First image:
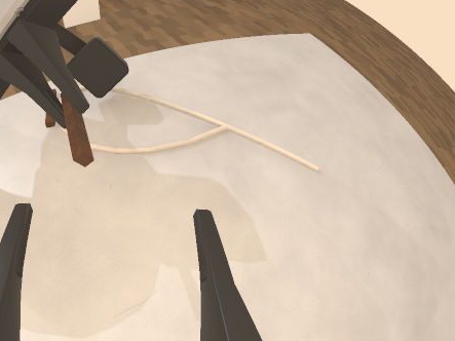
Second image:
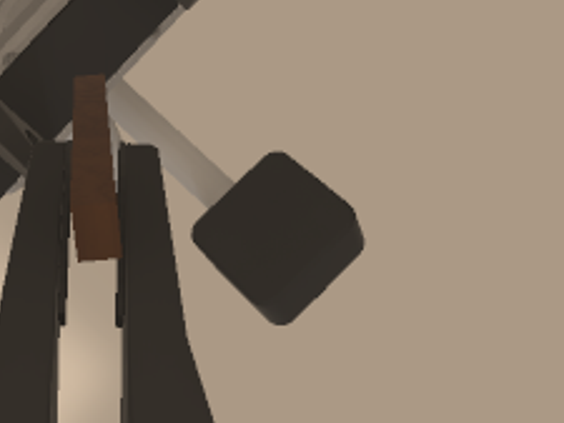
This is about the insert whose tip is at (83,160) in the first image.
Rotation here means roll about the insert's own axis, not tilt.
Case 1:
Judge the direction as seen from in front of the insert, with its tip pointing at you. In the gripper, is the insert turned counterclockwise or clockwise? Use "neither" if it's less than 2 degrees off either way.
clockwise

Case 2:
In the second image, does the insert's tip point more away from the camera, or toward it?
away
